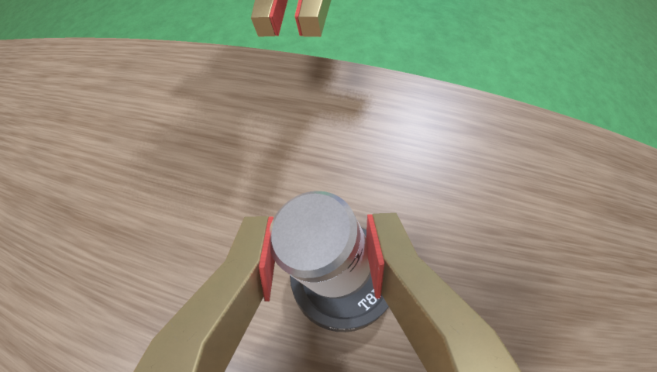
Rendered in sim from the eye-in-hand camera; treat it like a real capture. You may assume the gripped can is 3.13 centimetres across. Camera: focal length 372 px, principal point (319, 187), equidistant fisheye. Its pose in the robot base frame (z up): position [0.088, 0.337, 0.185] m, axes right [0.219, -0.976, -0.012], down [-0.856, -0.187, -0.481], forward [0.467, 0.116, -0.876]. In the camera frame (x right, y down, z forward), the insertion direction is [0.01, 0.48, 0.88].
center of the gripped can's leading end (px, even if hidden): (338, 264)
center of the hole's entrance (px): (344, 274)
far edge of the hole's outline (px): (350, 235)
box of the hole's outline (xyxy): [301, 235, 386, 316]
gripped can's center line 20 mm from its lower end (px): (326, 250)
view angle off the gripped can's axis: 20.6 deg
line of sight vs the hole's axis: 15.6 deg
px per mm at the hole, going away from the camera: 2.0
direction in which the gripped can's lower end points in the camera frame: [0.27, 0.45, 0.85]
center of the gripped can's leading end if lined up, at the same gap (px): (346, 263)
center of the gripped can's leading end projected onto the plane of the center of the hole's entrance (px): (336, 274)
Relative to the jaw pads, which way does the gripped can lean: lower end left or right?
right
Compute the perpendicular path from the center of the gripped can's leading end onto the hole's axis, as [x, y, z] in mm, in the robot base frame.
[0.8, -3.6, 0.0]
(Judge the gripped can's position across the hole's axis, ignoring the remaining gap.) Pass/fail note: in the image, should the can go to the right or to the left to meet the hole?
To the right
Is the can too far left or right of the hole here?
left
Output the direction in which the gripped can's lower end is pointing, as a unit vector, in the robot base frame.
[0.07, -0.25, -0.96]
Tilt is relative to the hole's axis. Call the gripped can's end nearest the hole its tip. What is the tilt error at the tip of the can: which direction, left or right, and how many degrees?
Right, 14.9°
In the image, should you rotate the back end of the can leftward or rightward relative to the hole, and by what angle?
Rightward, 14.9°
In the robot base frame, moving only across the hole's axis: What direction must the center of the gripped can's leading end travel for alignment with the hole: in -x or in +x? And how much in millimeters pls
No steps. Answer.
0.8 mm +x
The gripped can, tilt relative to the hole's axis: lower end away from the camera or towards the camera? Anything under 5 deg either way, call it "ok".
ok
